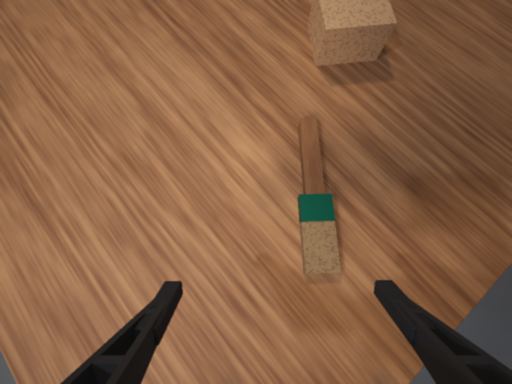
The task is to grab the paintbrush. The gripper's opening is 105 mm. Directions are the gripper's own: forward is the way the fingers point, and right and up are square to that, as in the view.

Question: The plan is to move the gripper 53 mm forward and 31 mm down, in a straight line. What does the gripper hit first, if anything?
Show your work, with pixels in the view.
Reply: Path of the gripper's tip: (277, 287) to (272, 279)
Height above the table: 90 mm to 29 mm
Nothing is in the way.
Answer: Nothing

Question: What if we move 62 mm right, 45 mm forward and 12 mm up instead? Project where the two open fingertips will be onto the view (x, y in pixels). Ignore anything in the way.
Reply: (285, 233) and (432, 232)

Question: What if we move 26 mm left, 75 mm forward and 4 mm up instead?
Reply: (179, 228) and (302, 227)
